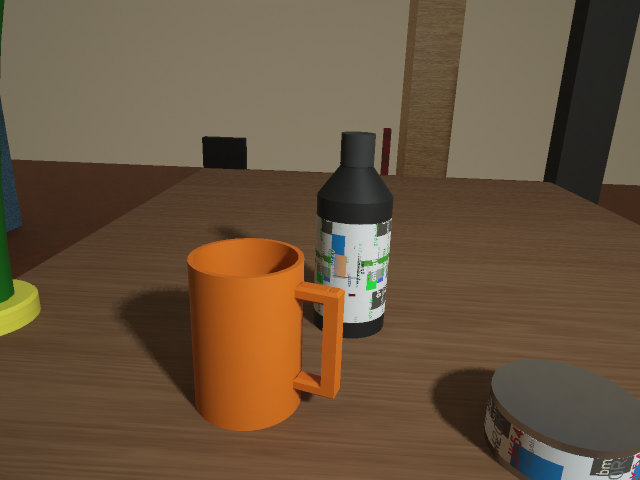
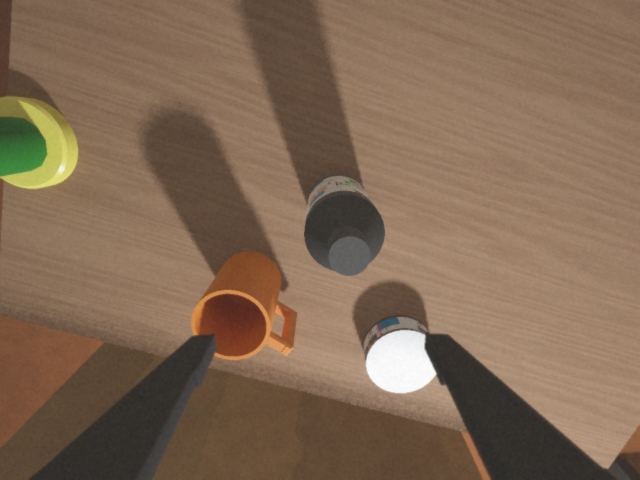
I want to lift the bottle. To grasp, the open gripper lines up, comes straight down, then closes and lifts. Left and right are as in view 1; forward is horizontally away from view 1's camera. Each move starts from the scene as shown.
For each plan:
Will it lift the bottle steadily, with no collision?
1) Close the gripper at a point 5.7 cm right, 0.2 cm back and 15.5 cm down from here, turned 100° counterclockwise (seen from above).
No
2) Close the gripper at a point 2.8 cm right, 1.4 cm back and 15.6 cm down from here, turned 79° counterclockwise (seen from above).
Yes
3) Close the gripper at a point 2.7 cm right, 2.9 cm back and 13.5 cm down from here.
No
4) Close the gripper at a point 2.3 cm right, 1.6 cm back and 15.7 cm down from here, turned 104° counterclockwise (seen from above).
Yes
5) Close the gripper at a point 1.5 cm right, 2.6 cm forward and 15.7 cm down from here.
No
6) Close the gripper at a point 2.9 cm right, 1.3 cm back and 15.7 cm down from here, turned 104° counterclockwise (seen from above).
Yes
